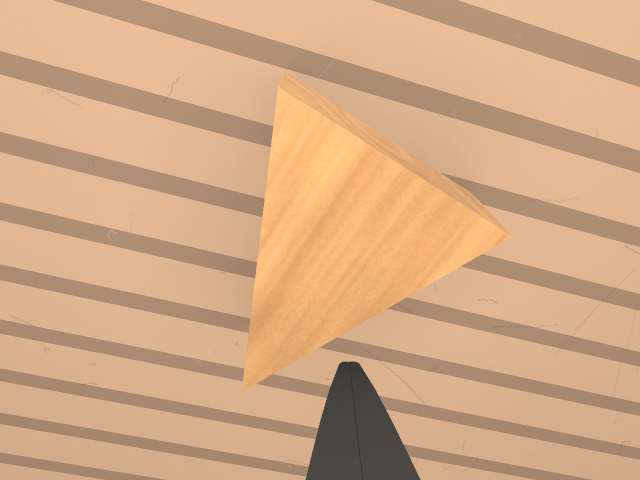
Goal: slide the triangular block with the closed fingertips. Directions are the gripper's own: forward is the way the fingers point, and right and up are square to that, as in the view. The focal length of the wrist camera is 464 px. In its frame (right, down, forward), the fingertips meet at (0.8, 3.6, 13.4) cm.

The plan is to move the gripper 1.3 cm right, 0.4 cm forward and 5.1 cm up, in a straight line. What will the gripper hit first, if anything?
The triangular block
